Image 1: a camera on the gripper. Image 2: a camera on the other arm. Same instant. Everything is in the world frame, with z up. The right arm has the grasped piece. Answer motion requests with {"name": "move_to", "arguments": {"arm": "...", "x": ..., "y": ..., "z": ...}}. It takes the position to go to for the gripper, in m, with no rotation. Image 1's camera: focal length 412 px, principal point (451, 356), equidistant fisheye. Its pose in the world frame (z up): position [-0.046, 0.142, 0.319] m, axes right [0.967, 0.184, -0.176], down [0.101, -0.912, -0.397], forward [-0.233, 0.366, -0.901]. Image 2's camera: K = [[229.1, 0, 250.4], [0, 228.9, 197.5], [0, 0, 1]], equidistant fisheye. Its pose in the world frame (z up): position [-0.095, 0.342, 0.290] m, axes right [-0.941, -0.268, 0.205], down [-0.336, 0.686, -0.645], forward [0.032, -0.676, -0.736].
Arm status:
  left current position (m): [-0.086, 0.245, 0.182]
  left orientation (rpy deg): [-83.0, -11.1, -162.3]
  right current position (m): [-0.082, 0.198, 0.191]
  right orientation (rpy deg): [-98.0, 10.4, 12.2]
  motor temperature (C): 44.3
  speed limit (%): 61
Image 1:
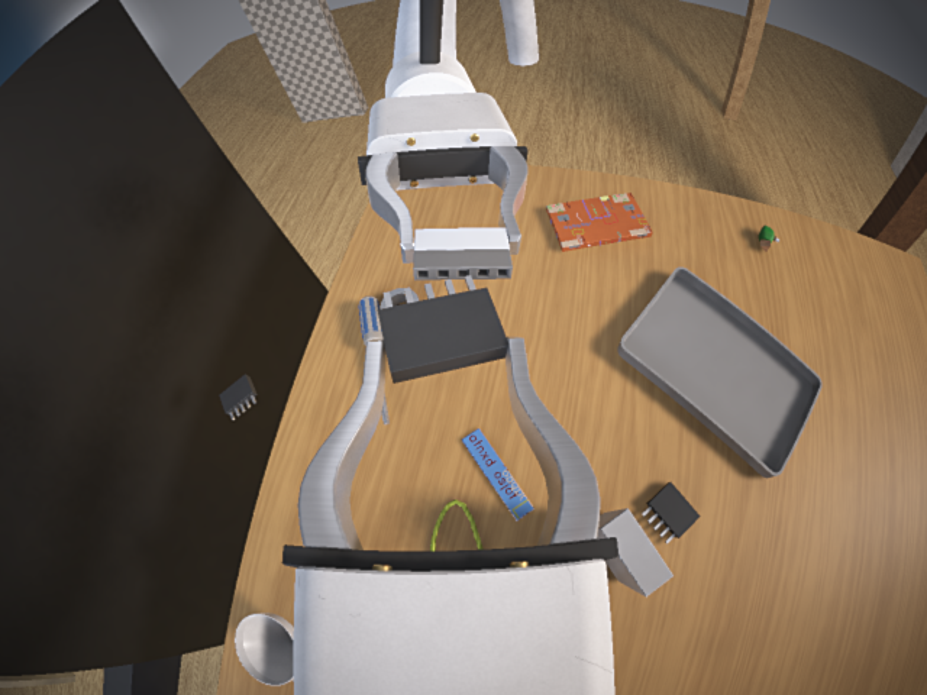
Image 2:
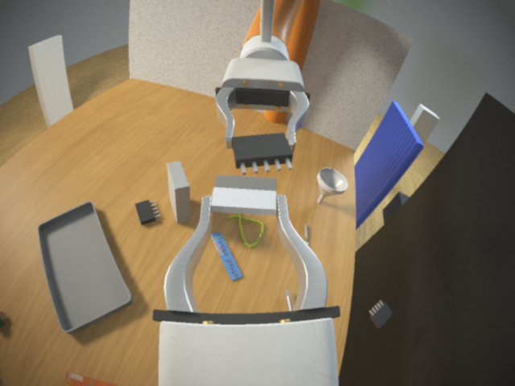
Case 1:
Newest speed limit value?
61%
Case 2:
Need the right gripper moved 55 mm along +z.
{"name": "move_to", "arguments": {"arm": "right", "x": -0.082, "y": 0.198, "z": 0.246}}
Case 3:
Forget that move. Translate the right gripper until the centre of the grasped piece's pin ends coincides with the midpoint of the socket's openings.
{"name": "move_to", "arguments": {"arm": "right", "x": -0.071, "y": 0.208, "z": 0.186}}
